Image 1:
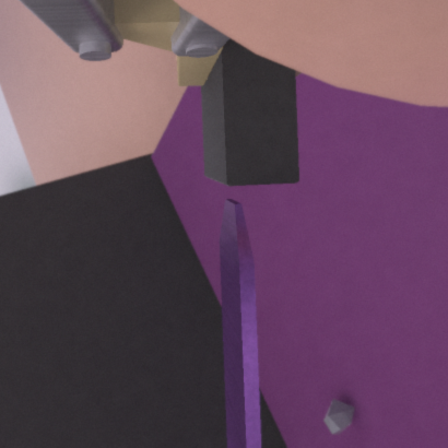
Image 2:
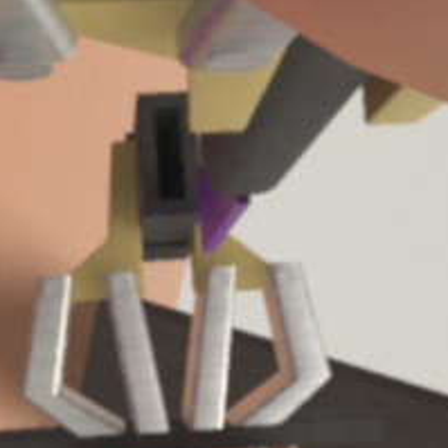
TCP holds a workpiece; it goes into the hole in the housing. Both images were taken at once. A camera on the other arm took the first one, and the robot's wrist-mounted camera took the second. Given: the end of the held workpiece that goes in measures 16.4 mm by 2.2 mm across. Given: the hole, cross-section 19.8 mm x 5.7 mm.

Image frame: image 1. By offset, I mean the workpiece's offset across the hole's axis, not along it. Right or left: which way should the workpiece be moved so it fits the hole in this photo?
right
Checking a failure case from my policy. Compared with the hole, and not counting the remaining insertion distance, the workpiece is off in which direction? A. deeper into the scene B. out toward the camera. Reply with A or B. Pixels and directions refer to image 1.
B
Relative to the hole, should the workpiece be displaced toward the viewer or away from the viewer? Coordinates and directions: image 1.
Away from the viewer
